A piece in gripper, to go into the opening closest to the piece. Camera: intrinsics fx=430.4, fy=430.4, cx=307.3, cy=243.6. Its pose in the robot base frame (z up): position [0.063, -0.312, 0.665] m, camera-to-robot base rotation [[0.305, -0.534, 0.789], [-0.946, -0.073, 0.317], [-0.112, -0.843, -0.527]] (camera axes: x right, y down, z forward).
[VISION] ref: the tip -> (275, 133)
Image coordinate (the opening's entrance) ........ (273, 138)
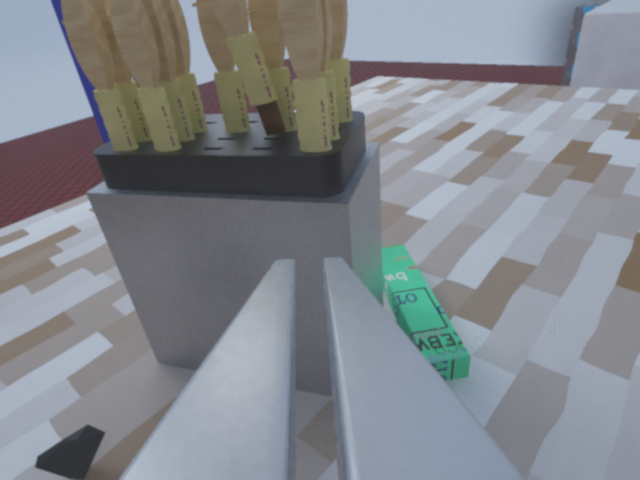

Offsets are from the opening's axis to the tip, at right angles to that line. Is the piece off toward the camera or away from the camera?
away from the camera
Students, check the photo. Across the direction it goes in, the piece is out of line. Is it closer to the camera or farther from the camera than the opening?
Farther
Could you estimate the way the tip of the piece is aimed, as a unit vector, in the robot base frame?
[0.10, -0.15, -0.98]
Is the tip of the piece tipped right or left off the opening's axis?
right
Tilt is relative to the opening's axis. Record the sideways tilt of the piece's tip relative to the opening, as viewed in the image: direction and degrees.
Right, 10°
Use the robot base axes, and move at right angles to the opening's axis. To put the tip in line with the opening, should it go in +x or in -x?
-x
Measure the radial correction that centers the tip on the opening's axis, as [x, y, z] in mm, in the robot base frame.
[-2.9, -0.2, 0.0]
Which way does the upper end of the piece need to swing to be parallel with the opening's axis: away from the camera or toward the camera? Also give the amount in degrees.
2° away
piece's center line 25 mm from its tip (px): (255, 77)
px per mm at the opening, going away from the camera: 0.7
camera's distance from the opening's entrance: 19.7 cm
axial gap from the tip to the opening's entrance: 1.3 mm
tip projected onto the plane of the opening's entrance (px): (275, 136)
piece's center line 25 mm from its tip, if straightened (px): (265, 75)
